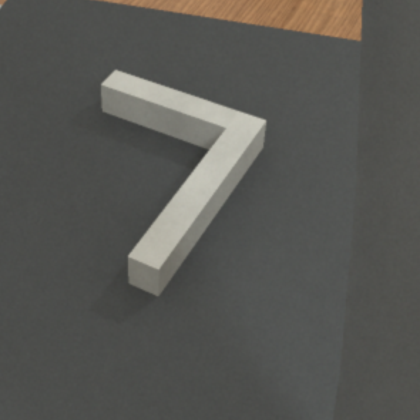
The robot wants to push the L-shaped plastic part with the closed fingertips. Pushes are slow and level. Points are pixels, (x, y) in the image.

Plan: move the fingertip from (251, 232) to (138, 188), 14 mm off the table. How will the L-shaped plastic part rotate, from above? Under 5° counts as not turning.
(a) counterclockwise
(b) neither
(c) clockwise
c
